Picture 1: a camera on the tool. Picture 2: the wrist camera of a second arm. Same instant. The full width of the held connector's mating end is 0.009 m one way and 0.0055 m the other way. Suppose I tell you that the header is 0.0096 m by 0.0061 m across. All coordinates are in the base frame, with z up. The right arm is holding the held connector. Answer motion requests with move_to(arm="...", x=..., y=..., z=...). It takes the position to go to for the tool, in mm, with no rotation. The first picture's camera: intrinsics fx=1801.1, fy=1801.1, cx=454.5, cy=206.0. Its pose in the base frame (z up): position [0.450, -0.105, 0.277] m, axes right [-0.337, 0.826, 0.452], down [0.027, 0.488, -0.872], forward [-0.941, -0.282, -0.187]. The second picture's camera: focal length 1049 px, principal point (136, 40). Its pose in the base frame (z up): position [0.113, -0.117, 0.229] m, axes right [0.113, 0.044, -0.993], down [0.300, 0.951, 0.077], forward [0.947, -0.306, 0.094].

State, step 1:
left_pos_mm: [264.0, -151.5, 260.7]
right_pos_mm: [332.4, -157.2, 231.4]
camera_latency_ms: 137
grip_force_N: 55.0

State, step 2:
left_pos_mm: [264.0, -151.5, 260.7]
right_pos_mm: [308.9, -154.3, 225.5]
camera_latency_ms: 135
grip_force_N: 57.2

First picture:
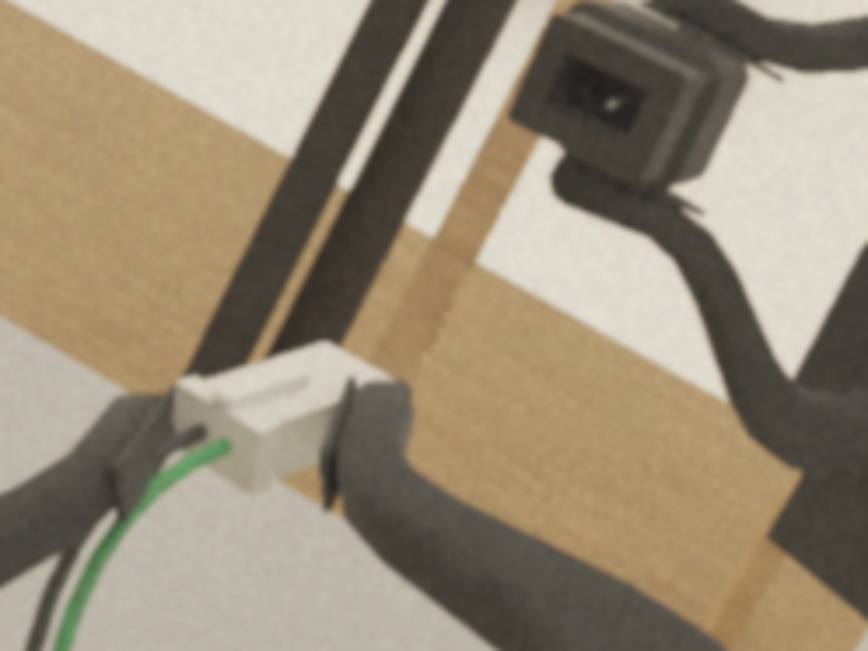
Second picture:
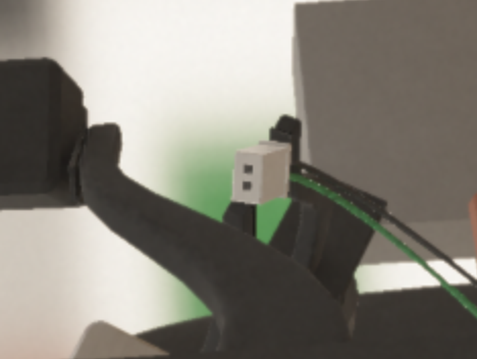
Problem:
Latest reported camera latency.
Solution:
135 ms
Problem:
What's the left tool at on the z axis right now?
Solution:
260.7 mm
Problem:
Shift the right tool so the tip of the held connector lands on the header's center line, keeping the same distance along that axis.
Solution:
move_to(arm="right", x=310.9, y=-154.5, z=253.9)
